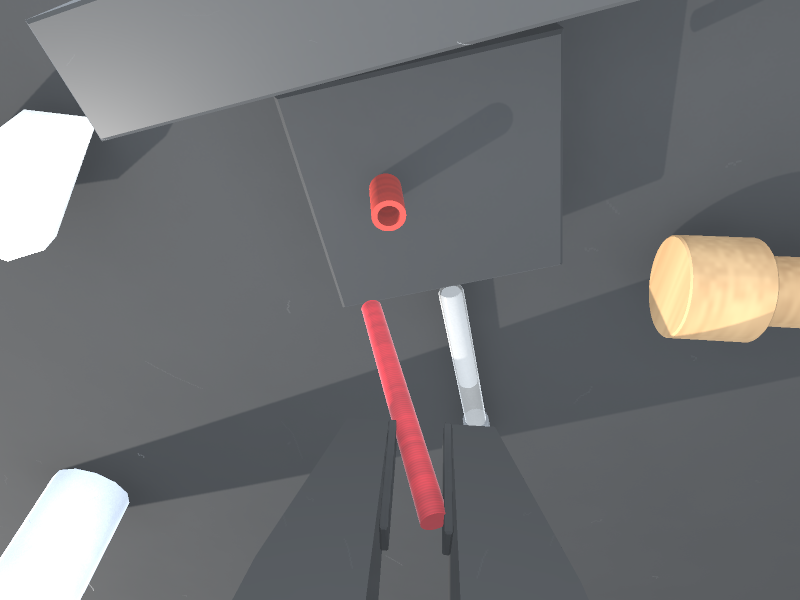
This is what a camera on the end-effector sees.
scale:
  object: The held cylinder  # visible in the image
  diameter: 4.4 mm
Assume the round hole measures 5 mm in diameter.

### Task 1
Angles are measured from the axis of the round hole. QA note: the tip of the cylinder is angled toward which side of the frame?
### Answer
Left

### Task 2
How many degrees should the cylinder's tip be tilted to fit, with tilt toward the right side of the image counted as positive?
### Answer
8°

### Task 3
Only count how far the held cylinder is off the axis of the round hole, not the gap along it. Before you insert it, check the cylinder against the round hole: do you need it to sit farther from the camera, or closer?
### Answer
Closer

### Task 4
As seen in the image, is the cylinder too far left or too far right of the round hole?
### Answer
Too far left

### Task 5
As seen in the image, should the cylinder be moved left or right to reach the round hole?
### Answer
Right
